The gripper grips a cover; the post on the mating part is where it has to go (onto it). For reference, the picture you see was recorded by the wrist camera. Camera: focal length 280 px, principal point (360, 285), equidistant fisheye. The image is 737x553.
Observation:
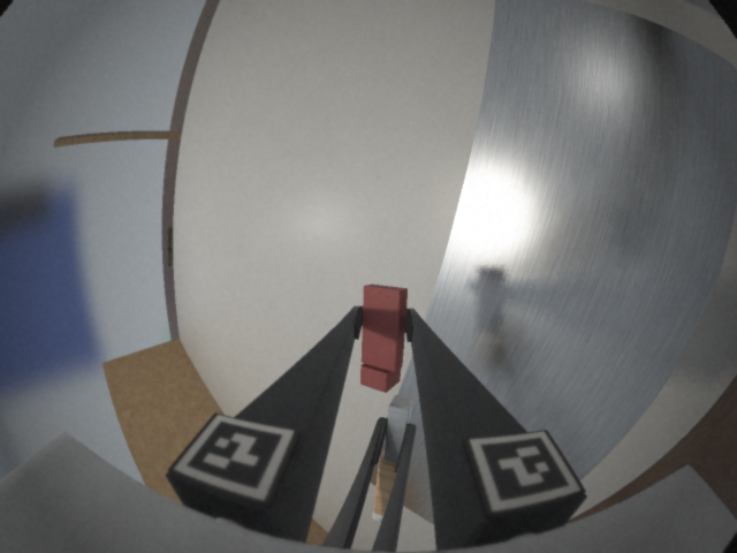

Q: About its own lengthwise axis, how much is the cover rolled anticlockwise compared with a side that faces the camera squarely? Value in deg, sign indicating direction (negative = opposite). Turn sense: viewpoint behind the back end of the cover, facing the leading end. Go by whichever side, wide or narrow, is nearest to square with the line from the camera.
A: -29
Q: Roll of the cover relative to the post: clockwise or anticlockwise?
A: Clockwise
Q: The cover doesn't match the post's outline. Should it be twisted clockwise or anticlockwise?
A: anticlockwise
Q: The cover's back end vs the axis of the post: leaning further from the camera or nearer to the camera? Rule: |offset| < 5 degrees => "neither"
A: neither
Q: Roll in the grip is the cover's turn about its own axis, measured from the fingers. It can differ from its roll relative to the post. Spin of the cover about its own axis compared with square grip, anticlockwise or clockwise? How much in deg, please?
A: Clockwise, 29 degrees
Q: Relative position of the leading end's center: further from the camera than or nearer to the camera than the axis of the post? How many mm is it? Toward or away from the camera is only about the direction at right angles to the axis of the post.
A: Further, 3 mm
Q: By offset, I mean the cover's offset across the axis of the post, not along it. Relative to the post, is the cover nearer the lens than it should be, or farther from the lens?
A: Farther
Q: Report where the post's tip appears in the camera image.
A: (401, 400)
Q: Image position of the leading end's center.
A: (380, 382)
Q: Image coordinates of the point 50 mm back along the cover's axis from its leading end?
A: (385, 292)
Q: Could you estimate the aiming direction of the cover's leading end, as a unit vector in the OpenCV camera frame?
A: [-0.03, 0.99, 0.15]
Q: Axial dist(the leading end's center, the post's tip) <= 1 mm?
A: No
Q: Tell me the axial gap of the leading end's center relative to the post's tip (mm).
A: 9 mm
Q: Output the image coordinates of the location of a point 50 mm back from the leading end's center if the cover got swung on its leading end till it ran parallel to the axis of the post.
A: (385, 293)
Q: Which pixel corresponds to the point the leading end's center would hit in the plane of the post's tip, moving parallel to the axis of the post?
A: (379, 395)
